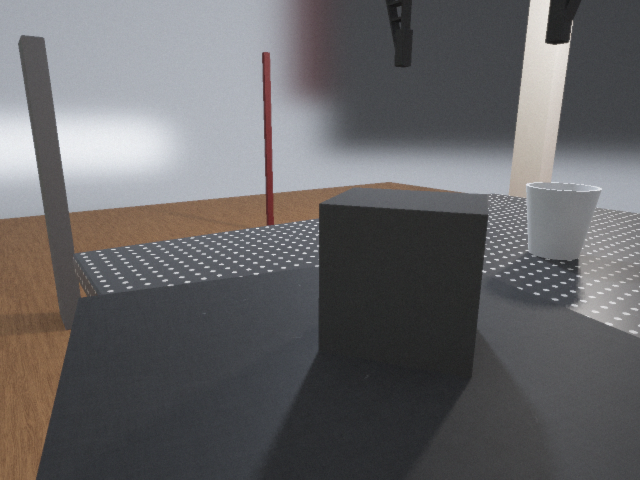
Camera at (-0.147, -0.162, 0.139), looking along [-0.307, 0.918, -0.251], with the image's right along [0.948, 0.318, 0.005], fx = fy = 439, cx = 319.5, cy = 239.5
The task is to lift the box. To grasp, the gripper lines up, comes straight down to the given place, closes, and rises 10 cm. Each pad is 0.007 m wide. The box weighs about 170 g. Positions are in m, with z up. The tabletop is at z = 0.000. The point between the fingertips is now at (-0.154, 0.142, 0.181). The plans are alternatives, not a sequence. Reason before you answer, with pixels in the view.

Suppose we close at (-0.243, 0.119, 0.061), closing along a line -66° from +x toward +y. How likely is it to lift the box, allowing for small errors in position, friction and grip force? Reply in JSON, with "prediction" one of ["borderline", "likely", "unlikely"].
Open fingertips: (312, 224) and (326, 263)
Their height above the table: 0.061 m
Way in: clear.
The fingers overlap it by 0.034 m from their tips.
They only catch its edge, so the first finger pushes it aside.
Answer: {"prediction": "unlikely"}

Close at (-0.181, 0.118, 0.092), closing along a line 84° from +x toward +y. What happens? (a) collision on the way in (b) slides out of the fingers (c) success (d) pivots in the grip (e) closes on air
Open fingertips: (387, 217) and (426, 191)
Their height above the table: 0.092 m
Way in: clear.
The fingers overlap it by 0.003 m from their tips.
Width at the pads: 0.076 m
Once gripped, the pads press on it about 5° from head-on.
Weight: about 170 g
Center of mass: (405, 270), 0.001 m horizontally from the middle of where it's gripped
The pads can hold that.
Answer: c
